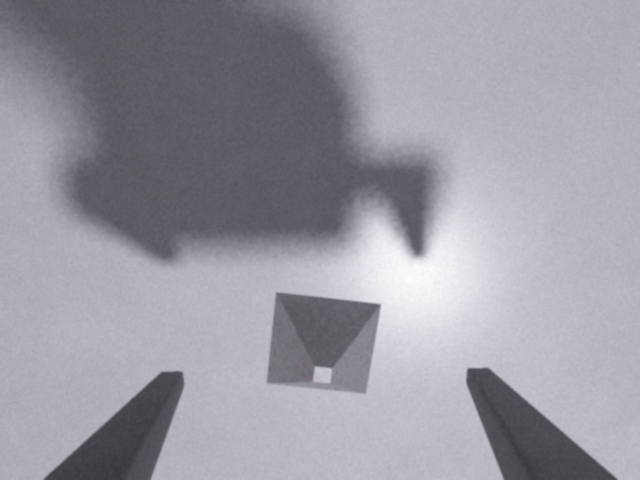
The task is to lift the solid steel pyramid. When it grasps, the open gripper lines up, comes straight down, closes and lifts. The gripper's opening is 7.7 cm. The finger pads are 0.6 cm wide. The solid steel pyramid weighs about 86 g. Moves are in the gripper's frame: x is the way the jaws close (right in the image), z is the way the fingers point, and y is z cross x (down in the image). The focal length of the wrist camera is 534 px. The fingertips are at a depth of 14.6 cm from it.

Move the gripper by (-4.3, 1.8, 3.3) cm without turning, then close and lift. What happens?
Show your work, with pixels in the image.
Open fingertips: (86, 372) and (310, 369)
Their height above the table: 1.3 cm
Way in: a finger hits the solid steel pyramid at (322, 382).
Answer: A finger hits the solid steel pyramid on the way in.
